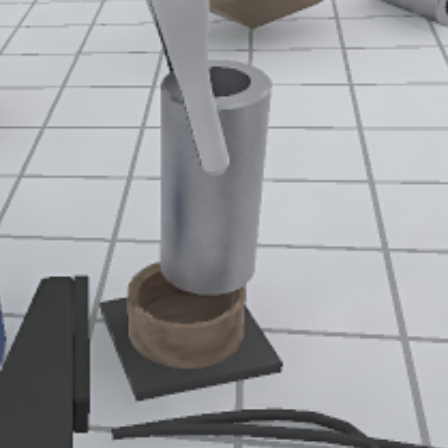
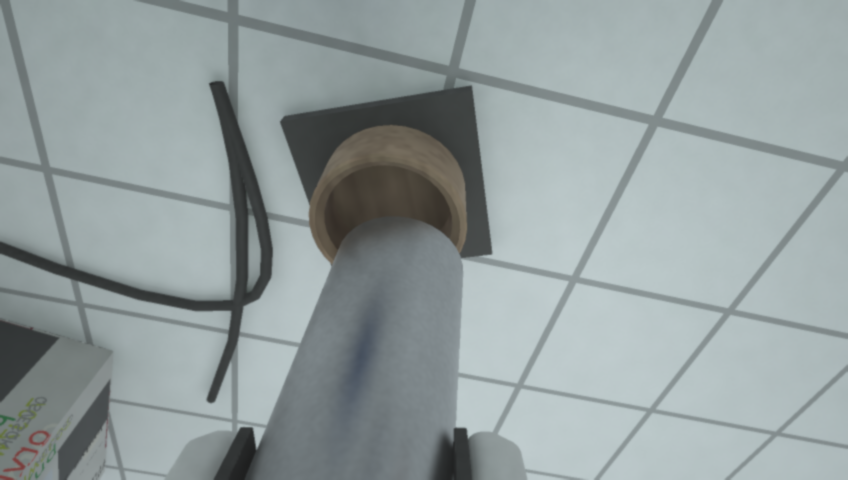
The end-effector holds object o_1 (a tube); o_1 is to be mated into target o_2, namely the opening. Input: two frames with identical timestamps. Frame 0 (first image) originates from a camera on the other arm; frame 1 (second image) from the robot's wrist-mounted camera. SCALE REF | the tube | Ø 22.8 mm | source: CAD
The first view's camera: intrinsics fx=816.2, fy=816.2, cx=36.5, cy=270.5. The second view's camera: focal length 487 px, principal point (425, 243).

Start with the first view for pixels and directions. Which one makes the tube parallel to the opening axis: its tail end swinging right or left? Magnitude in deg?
left, 1.2°
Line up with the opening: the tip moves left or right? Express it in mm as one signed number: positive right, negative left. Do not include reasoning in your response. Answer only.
-5.2
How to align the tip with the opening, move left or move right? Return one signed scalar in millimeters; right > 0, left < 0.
-5.2
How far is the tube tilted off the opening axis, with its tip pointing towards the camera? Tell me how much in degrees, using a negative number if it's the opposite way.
-2.7
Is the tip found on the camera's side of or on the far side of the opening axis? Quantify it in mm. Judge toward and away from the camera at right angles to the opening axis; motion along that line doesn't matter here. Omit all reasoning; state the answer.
far side, 3.4 mm
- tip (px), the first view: (207, 265)
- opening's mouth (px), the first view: (185, 289)
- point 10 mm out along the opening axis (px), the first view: (185, 256)
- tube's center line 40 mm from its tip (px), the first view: (214, 118)
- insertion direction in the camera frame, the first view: [0.10, 0.81, 0.57]
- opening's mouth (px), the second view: (387, 228)
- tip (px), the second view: (399, 270)
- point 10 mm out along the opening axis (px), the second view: (380, 261)
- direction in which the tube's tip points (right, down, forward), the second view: [0.09, -0.58, 0.81]
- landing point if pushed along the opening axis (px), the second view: (401, 253)
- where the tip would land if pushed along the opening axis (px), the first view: (206, 281)
